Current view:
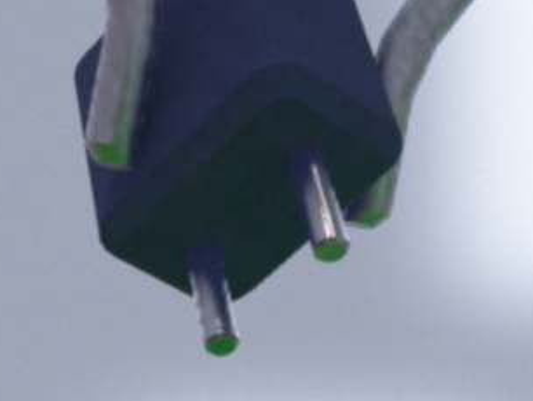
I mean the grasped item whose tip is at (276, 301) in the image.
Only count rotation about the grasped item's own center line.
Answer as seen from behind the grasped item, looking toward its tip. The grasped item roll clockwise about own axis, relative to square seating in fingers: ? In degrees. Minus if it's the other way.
-18
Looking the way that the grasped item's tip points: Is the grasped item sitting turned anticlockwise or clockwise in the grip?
anticlockwise
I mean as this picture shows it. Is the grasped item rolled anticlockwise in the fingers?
no
